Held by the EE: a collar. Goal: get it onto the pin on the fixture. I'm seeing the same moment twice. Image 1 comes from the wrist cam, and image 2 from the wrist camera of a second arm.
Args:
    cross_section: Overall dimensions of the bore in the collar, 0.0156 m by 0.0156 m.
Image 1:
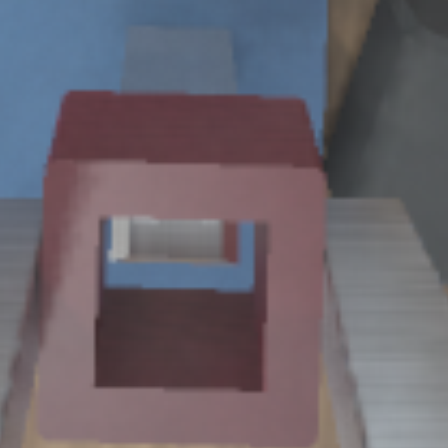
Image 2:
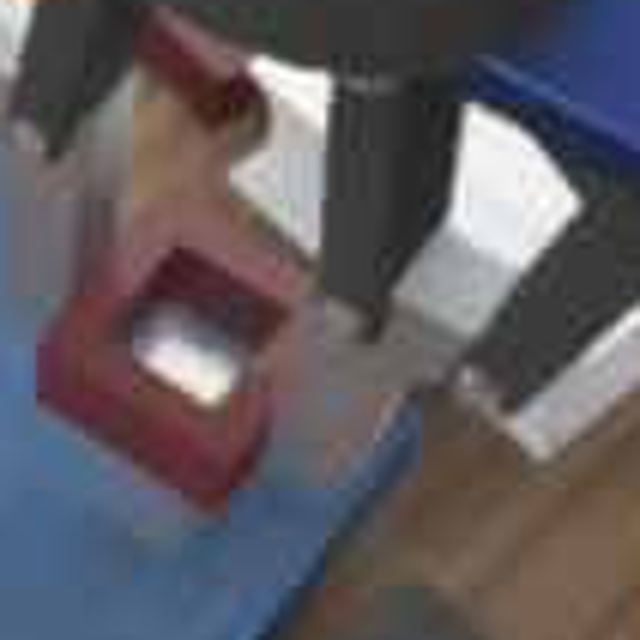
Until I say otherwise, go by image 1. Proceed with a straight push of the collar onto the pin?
Yes. It's lined up and straight, so push it straight on.

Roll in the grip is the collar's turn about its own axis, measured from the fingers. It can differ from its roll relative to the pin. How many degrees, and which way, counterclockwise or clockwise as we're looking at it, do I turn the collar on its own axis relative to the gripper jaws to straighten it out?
2 degrees counterclockwise
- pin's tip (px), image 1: [176, 211]
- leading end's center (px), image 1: [181, 214]
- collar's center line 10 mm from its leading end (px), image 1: [181, 283]
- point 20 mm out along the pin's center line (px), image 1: [175, 365]
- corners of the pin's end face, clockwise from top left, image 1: [131, 163], [224, 166], [221, 259], [128, 256]
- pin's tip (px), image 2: [182, 378]
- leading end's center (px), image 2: [185, 380]
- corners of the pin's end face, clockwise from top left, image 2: [170, 328], [240, 371], [193, 430], [123, 385]
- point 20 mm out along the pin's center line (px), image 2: [201, 282]
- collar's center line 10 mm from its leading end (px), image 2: [194, 334]
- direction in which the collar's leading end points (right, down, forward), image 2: [-0.02, 0.50, 0.87]
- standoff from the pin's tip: 0 mm
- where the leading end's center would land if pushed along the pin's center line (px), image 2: [184, 381]
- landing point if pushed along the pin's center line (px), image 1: [181, 213]
